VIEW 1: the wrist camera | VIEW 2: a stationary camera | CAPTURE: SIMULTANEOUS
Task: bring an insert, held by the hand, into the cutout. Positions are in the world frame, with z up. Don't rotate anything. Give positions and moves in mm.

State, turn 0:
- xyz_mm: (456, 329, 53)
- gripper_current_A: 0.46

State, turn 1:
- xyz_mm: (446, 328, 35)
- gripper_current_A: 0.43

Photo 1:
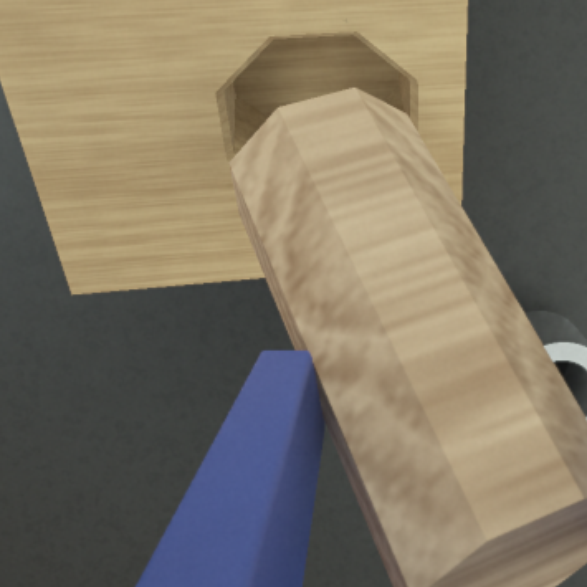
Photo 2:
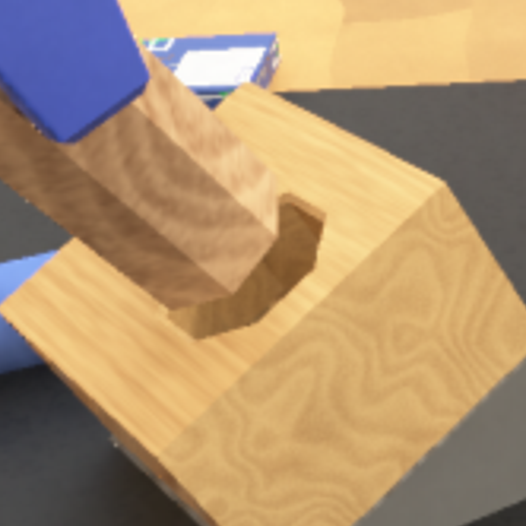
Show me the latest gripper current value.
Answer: 0.43 A

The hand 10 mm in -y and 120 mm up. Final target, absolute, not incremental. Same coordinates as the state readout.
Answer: (446, 318, 155)
